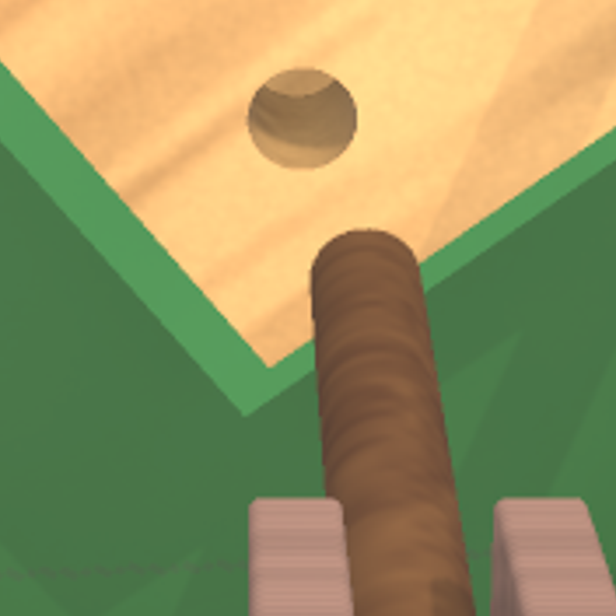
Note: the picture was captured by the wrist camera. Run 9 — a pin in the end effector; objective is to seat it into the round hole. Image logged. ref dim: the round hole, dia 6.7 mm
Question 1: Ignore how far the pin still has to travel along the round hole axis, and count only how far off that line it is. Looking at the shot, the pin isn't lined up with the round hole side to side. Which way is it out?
Right

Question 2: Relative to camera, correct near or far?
Near

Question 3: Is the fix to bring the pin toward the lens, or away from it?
Toward the lens, 4 mm.
